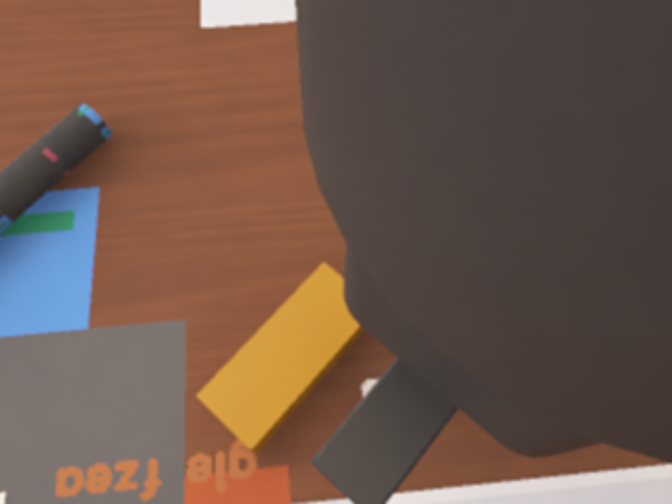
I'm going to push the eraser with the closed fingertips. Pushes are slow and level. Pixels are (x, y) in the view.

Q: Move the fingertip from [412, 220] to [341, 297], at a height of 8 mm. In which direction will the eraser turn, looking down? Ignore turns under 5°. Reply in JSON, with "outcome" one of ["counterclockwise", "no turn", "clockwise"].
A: {"outcome": "no turn"}
